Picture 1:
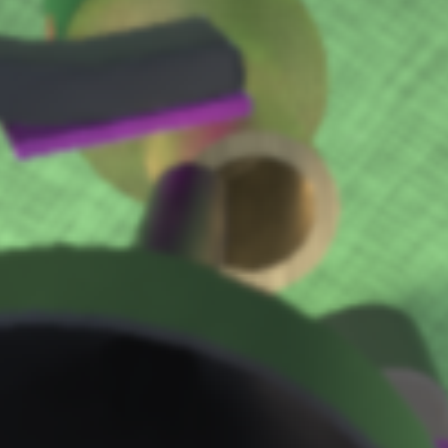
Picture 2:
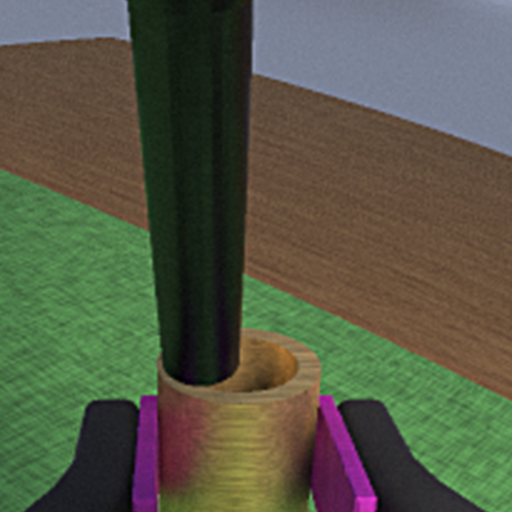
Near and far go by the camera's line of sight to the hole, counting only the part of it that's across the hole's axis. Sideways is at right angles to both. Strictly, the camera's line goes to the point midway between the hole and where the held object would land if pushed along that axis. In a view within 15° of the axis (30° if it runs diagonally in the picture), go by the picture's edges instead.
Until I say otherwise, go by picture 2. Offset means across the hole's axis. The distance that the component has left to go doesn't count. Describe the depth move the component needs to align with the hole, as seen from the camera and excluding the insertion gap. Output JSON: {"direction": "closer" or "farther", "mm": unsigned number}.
{"direction": "farther", "mm": 8}
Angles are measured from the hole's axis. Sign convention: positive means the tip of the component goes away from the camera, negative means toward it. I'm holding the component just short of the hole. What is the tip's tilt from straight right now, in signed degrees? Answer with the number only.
13
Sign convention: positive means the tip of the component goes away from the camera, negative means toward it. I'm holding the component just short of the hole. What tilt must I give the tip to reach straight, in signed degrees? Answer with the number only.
-13
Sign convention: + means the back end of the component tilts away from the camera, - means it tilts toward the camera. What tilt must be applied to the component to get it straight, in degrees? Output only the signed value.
+13
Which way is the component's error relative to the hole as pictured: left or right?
Left
